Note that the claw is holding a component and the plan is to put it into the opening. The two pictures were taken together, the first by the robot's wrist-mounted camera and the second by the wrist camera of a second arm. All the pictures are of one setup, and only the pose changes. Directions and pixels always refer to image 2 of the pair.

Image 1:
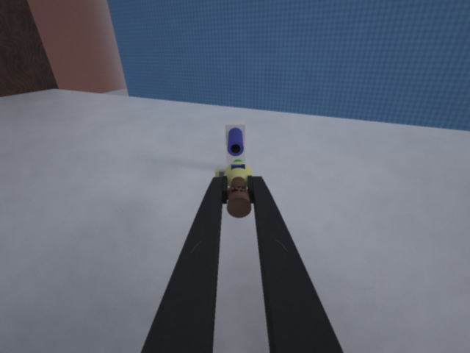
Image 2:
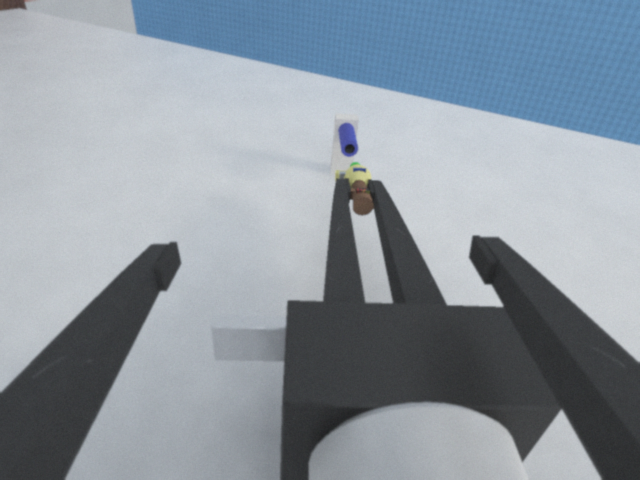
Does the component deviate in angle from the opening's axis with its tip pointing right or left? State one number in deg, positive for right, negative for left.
0
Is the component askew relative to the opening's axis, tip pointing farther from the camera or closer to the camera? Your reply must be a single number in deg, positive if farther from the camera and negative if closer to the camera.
0
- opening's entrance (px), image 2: (349, 148)
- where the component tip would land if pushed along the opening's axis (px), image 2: (351, 148)

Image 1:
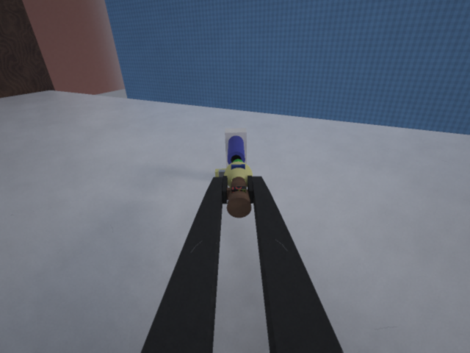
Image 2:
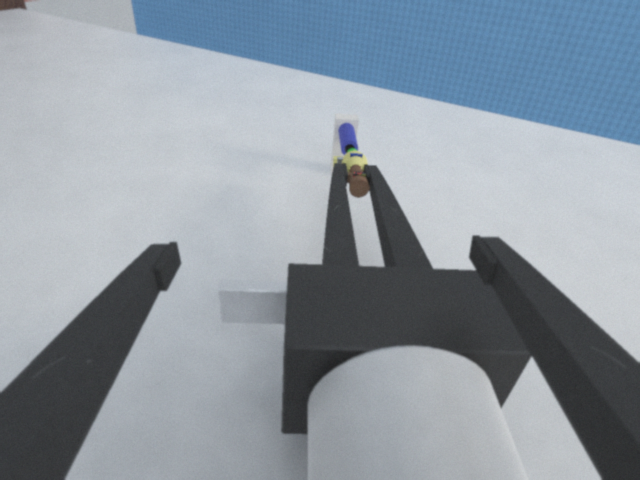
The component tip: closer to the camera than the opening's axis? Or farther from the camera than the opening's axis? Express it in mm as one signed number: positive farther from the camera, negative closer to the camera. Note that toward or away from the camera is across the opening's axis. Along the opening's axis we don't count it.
-0.4
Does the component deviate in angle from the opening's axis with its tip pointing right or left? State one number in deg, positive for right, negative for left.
0
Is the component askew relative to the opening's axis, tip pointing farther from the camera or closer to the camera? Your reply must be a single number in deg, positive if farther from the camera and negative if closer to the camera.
0
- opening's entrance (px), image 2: (349, 148)
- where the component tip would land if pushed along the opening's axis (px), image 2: (351, 147)
